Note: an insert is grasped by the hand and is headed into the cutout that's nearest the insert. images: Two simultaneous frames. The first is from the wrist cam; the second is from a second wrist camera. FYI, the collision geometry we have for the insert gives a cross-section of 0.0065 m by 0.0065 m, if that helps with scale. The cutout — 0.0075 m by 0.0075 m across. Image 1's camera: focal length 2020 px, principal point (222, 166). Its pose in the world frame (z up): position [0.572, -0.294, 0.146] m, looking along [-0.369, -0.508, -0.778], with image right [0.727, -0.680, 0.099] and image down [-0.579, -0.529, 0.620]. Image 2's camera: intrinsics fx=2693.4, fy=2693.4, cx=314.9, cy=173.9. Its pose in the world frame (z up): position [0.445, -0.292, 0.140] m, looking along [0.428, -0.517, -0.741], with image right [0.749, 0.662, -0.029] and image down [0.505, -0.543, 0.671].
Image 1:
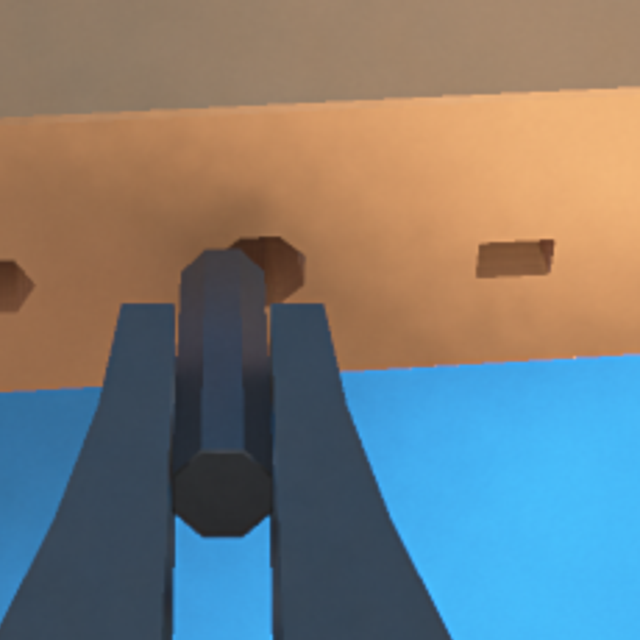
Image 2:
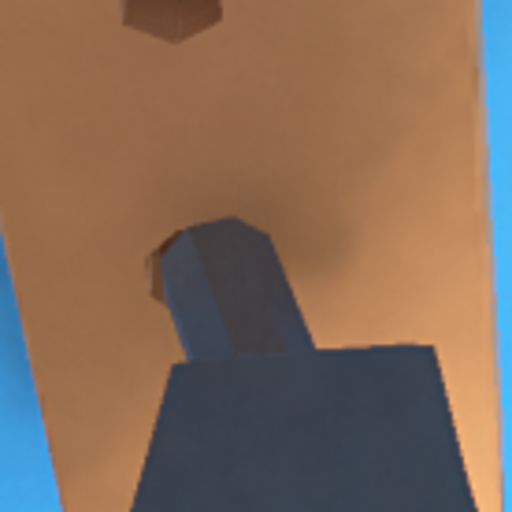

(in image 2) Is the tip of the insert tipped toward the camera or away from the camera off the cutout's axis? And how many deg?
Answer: Away, 9 degrees
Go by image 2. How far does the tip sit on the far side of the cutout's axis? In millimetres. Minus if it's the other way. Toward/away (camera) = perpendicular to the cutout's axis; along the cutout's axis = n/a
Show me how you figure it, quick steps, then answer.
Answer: Image 2: tip at (216, 264), cutout at (210, 275)
Image 1: tip at (222, 286), cutout at (258, 273)
Let g be the gap along the axis, d the offset away from image 2's camera, and s the offset to the right in image 2
s ≈ 0.3 mm
In image 2 it looks -0.7 mm out along the axis: 0.7 g + 0.71 d = -0.7
In image 1 it looks -2.9 mm across the axis (right is positive): 0.95 d + 0.31 s = -2.9
Solving: g = 2.2 mm, d = -3.2 mm
Final answer: -3.2
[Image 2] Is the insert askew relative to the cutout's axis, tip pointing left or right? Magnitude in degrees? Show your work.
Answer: Tip at (216, 264)
10 mm back along its center line: (257, 372)
If it were straight, that would be at (205, 392)
The difference has a component of 49.4 px right
At about 18.47 px/mm, that's 49.4 / 18.47 = 2.7 mm
Its back end leans asin(2.7 / 10) = 16° that way, so its tip points left
Final answer: Left, 16 degrees
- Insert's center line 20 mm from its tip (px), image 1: (222, 411)
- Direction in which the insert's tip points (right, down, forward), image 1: [0.00, -0.37, 0.93]
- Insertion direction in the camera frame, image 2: [0.03, -0.67, 0.74]
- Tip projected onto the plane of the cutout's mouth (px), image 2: (218, 237)
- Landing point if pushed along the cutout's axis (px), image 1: (219, 267)
